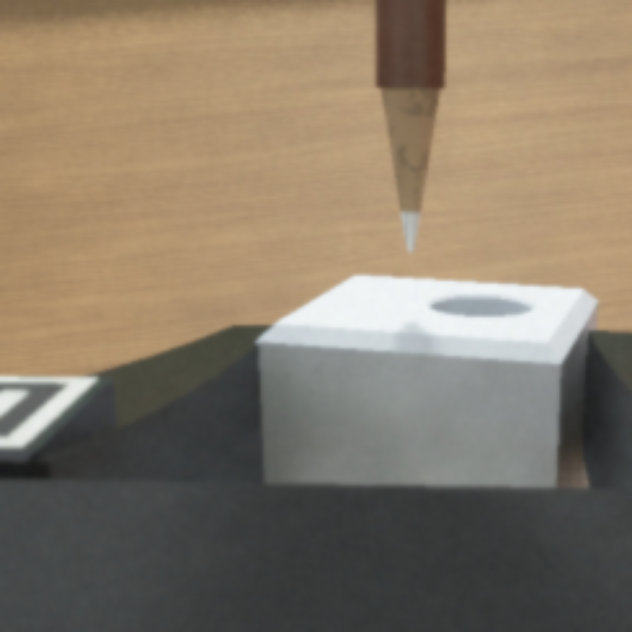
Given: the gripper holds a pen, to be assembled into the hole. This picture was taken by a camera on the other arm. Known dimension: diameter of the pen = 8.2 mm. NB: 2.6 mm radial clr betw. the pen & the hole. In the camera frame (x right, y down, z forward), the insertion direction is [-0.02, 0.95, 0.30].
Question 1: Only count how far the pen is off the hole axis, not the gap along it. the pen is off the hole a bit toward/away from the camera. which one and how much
toward, 5 mm

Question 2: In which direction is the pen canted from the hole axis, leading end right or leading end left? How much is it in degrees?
0 degrees
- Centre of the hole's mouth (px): [481, 305]
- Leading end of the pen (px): [410, 250]
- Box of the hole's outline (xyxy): [429, 294, 532, 316]
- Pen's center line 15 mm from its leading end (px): [410, 125]
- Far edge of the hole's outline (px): [479, 294]
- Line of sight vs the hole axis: 78 degrees
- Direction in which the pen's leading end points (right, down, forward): [-0.02, 0.95, 0.30]

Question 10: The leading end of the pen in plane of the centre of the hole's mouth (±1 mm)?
No
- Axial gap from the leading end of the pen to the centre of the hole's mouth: 8 mm
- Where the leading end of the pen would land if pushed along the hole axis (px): [410, 313]
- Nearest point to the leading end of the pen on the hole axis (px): [482, 244]
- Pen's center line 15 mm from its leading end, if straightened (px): [410, 125]
